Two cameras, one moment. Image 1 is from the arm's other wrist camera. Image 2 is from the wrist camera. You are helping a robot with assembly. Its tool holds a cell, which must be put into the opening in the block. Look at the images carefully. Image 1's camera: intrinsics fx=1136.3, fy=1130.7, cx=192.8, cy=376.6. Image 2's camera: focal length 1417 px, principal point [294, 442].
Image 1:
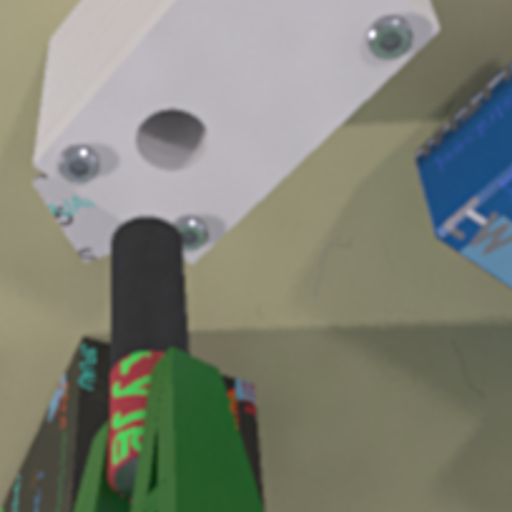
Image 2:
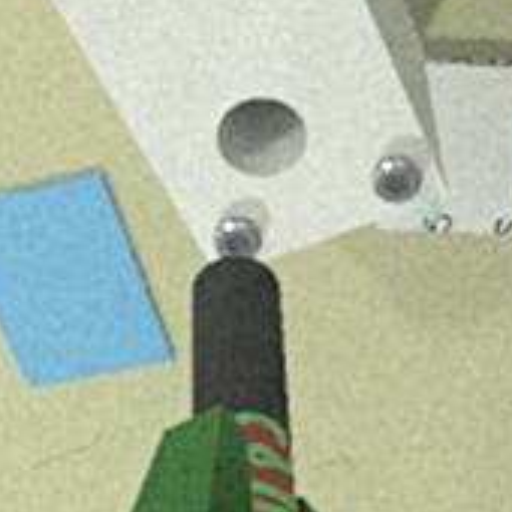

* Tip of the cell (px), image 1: [146, 242]
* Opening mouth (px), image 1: [172, 140]
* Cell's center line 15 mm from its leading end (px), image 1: [148, 313]
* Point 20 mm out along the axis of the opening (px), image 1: [173, 215]
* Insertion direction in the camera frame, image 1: [-0.02, -0.71, 0.70]
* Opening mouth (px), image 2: [261, 138]
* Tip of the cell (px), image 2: [235, 289]
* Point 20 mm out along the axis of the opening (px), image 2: [262, 227]
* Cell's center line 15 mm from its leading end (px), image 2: [238, 372]
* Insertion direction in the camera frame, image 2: [-0.02, -0.69, 0.72]
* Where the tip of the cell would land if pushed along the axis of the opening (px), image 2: [237, 156]
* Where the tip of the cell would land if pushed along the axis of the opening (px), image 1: [148, 132]
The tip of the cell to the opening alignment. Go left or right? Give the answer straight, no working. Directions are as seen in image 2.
Right
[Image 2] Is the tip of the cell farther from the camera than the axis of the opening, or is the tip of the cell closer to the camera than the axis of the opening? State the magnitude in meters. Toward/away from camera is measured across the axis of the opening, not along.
0.0028 m farther
